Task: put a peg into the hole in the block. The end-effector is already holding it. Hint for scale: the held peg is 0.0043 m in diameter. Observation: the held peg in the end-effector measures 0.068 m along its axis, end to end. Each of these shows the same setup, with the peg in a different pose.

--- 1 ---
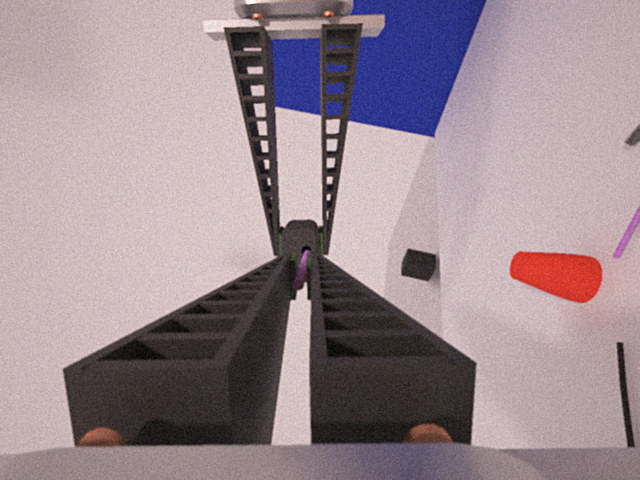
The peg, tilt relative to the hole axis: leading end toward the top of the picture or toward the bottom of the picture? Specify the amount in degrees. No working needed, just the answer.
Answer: 2 deg down
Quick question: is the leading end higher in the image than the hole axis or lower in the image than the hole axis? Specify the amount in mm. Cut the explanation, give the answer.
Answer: 1.1 mm lower

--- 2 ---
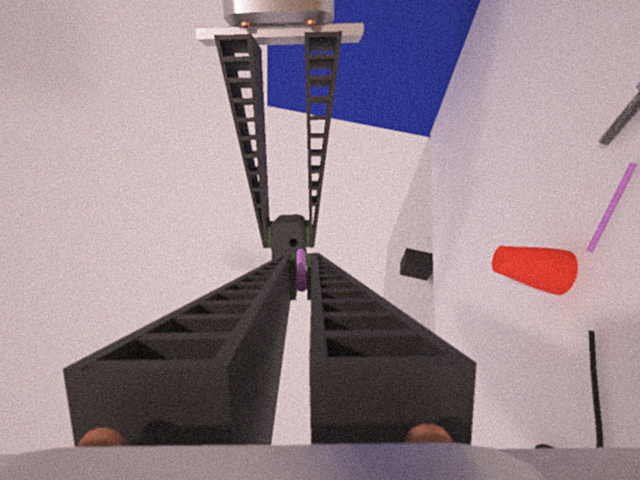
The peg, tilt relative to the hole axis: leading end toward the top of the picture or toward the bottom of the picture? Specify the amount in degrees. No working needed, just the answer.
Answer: 0 deg
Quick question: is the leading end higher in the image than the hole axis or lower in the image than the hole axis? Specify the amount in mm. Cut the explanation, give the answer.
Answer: 2.1 mm lower

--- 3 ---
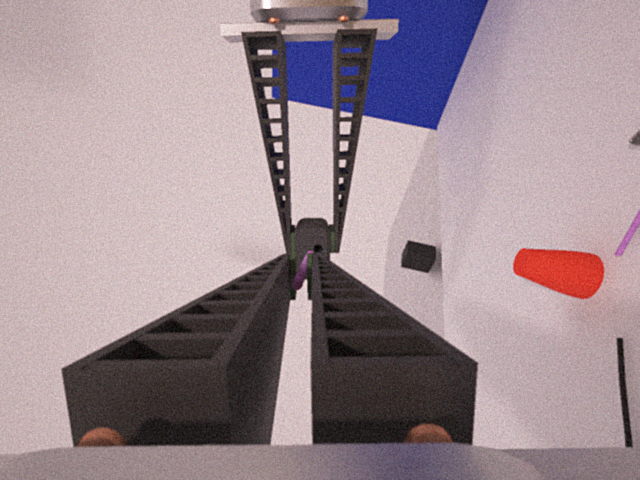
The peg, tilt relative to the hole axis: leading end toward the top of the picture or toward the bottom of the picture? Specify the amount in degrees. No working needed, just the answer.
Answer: 3 deg down
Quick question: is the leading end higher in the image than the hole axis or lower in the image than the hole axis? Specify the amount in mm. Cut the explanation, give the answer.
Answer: 0.7 mm lower

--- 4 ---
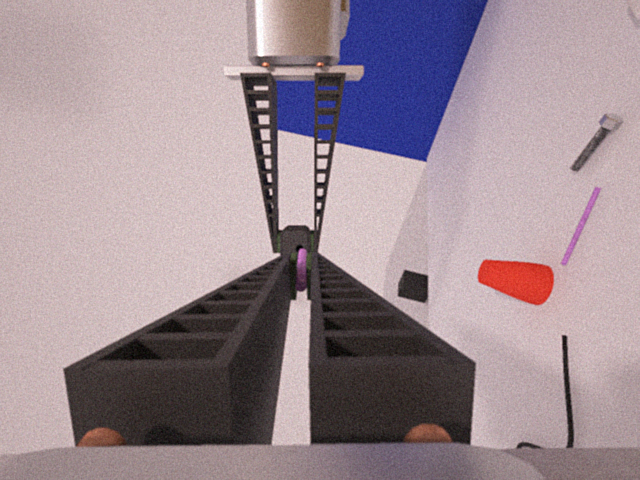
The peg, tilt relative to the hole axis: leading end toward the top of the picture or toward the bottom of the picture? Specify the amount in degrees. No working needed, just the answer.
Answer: 3 deg up
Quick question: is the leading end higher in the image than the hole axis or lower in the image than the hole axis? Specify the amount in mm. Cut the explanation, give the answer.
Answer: 4.6 mm higher

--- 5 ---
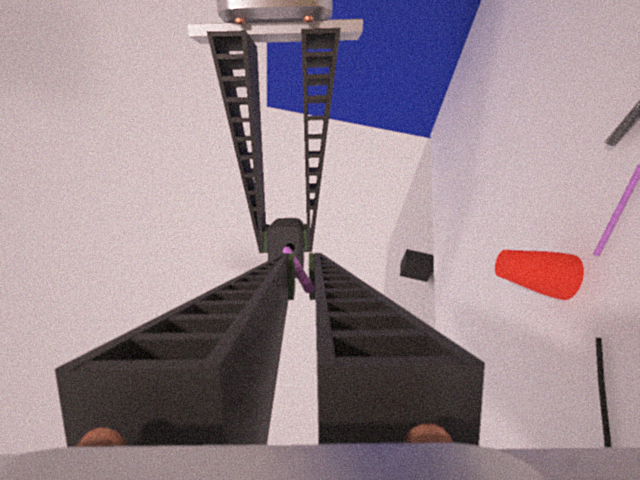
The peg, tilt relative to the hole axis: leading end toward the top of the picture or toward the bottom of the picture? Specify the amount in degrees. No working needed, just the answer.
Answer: 2 deg up
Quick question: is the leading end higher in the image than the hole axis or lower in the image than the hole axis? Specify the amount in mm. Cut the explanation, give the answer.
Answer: 0.6 mm higher

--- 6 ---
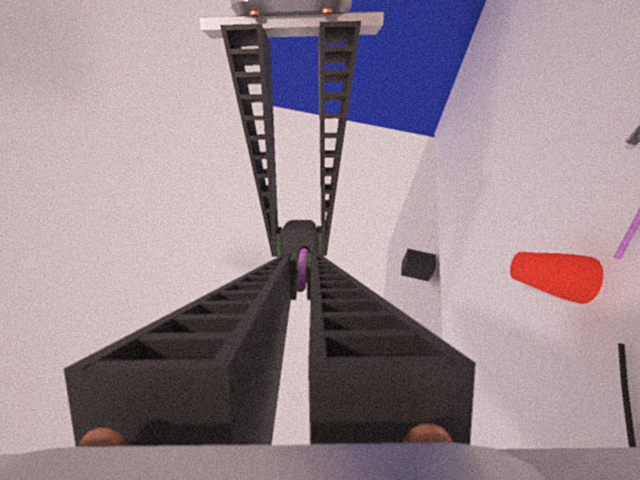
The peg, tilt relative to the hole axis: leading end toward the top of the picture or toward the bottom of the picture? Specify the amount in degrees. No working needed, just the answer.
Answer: 0 deg
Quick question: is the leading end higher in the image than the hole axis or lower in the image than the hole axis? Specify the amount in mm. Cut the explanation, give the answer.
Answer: 0.0 mm

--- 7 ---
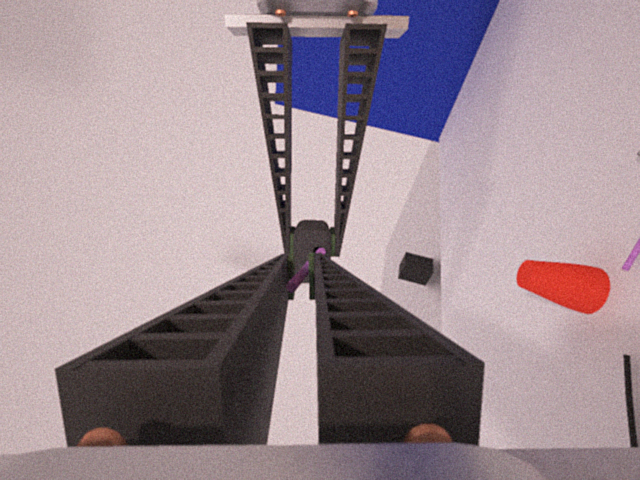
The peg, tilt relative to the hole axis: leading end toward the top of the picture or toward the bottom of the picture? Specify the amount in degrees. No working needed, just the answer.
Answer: 1 deg up
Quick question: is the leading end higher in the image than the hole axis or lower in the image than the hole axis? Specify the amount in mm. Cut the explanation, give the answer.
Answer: 0.8 mm higher

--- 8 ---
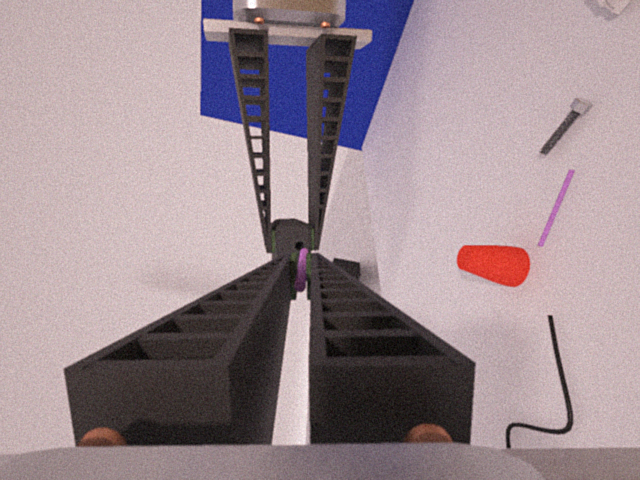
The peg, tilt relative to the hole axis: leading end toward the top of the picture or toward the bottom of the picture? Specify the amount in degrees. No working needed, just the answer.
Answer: 2 deg up
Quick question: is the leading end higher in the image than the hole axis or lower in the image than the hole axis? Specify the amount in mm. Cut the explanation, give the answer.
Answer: 1.3 mm lower
